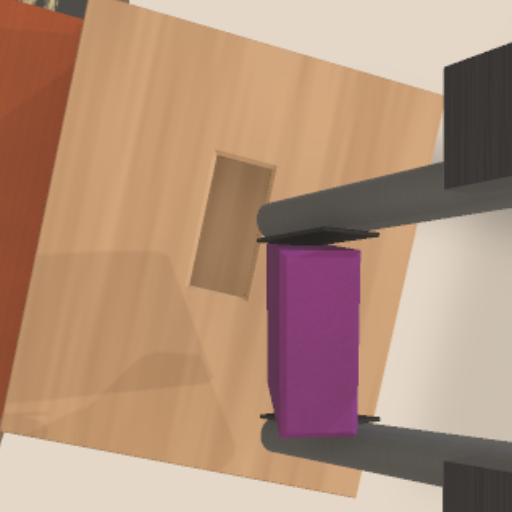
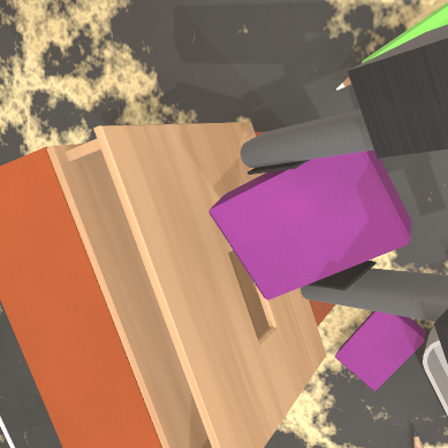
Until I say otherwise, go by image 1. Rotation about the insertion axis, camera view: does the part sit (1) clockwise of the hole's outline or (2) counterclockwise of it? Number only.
2
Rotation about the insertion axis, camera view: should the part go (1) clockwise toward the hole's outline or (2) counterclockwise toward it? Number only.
1
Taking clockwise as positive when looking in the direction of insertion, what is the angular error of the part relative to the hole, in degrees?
-13°
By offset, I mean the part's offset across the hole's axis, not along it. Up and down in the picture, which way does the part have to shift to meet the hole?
Up
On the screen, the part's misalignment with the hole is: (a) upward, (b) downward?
(b) downward
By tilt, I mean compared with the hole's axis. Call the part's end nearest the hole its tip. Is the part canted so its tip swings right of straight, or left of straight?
Right
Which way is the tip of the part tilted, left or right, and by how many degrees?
Right, 2 degrees
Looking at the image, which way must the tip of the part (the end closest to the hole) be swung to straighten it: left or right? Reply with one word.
left
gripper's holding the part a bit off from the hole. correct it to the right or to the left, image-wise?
to the left
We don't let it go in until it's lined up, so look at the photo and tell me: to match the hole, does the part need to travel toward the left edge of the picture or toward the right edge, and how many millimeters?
Toward the left edge, 15.3 mm
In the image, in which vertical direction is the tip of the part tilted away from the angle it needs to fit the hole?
Up
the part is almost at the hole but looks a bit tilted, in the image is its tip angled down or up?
its tip is angled up.
